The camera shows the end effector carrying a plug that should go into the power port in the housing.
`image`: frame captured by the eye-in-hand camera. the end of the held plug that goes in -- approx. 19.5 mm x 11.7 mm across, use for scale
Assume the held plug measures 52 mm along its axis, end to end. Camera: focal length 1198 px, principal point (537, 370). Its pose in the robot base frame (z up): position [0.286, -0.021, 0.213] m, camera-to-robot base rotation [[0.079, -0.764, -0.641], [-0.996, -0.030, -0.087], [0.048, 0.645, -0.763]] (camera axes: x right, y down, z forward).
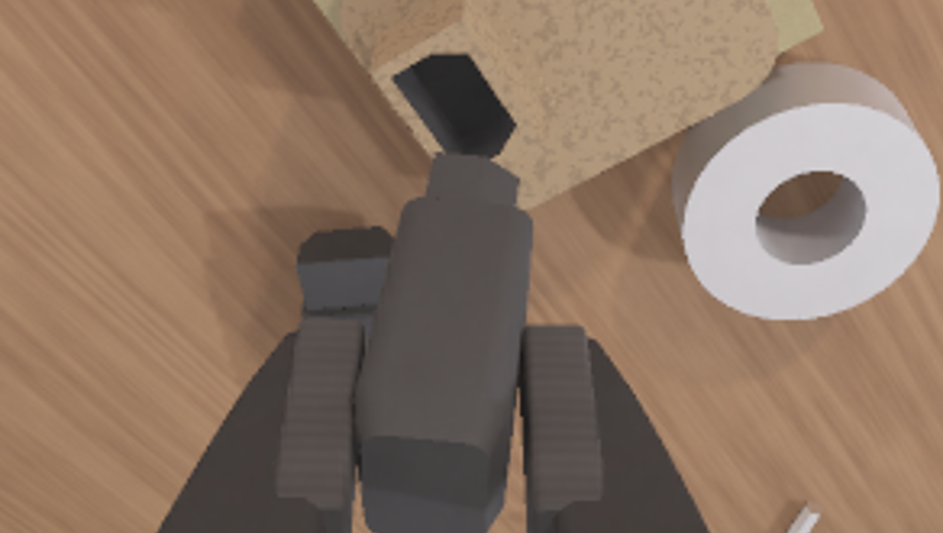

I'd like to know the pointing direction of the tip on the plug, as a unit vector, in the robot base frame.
[0.08, -0.11, -0.99]
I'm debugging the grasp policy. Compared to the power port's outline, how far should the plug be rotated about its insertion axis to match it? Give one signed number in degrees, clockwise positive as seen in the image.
-34°
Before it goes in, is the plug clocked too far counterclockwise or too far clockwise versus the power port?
clockwise
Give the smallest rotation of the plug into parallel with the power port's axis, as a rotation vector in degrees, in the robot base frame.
[7, 5, 0]
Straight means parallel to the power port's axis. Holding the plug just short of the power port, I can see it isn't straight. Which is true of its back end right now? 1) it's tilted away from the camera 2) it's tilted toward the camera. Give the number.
1
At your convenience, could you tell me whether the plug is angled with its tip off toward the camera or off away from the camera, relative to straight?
Toward
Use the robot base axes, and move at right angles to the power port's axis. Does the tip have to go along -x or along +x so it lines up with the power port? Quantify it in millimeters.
+x, 4.1 mm
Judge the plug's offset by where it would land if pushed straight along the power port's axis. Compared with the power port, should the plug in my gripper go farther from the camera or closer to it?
It should go closer to the camera.
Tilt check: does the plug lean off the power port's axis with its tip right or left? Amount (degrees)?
right, 7 degrees
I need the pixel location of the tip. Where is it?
(475, 212)
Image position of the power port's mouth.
(459, 109)
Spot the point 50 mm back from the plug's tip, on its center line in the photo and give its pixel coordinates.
(427, 481)
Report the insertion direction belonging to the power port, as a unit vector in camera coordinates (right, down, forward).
[-0.05, -0.64, 0.76]
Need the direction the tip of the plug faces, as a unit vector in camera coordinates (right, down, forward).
[0.07, -0.70, 0.71]
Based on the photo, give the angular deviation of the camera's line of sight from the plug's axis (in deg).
38 degrees
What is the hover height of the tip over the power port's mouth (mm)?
22.5 mm
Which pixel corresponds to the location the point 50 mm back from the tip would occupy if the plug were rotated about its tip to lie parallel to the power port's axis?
(479, 459)
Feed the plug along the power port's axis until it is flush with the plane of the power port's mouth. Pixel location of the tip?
(474, 133)
